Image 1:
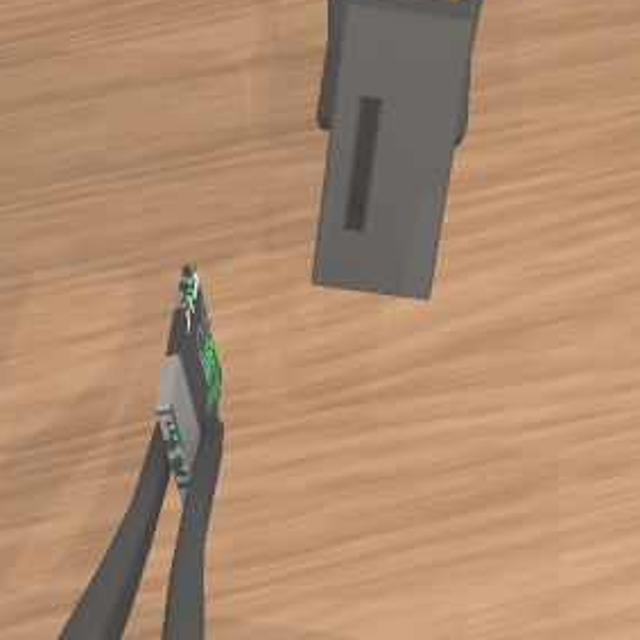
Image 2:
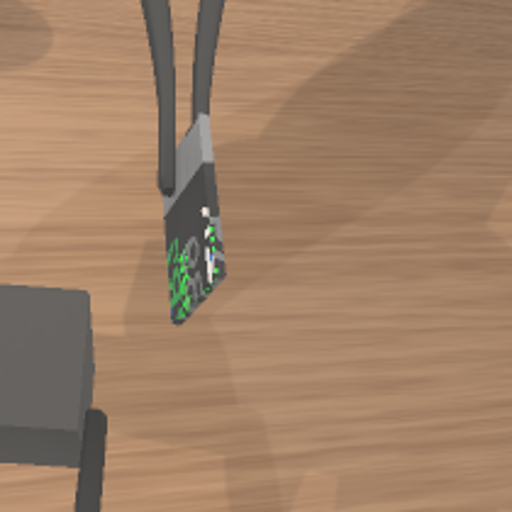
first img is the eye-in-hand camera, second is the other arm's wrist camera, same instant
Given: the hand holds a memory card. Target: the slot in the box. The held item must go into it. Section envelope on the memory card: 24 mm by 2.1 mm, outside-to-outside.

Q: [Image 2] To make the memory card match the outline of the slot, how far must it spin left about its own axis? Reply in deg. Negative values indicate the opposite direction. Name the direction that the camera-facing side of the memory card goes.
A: 14
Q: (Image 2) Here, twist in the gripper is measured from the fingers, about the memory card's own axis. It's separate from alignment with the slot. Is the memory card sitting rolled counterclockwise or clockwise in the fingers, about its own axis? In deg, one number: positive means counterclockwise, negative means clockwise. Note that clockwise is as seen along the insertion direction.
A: 13
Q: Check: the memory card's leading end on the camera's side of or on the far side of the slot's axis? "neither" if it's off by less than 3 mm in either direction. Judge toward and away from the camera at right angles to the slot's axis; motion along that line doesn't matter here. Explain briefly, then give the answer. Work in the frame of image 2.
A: Image 2: leading end at (197, 302), slot at (49, 333)
Image 1: leading end at (203, 322), slot at (361, 167)
Let g be the gap along the axis, d the offset away from image 2's camera, and s the offset to the right in image 2
s ≈ 23.4 mm
In image 2 it looks 7.3 mm out along the axis: 0.98 g - 0.19 d + 0.02 s = 7.3
In image 1 it looks 28.6 mm out along the axis: 0.38 g + 0.92 d - 0.05 s = 28.6
Solving: g = 12.3 mm, d = 27.3 mm
So: Far side
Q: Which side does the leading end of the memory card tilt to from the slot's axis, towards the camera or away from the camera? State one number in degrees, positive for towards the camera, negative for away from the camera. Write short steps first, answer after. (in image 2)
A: Leading end at (197, 302)
30 mm back along its center line: (184, 153)
If it were straight, that would be at (203, 145)
The difference has a component of 7.1 px away from the camera
At about 1.95 px/mm, that's 7.1 / 1.95 = 3.6 mm
Its tail end leans asin(3.6 / 30) = 7° that way, so its leading end points towards the camera
So: 7
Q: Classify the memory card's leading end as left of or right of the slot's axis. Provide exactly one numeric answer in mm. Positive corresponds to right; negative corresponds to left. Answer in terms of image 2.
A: 23.4
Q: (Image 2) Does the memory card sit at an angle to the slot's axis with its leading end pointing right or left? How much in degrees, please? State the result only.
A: 7° right
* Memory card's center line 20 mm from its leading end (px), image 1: (190, 409)
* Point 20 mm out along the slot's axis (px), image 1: (357, 216)
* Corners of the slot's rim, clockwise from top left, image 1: (361, 98), (380, 101), (361, 233), (344, 230)
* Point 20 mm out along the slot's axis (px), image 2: (63, 202)
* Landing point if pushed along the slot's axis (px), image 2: (195, 375)
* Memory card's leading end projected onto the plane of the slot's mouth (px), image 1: (216, 285)
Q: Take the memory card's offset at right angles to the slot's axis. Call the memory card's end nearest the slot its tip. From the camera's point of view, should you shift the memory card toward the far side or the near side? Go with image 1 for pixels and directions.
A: The near side
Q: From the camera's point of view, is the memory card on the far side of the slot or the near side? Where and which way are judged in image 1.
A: The far side
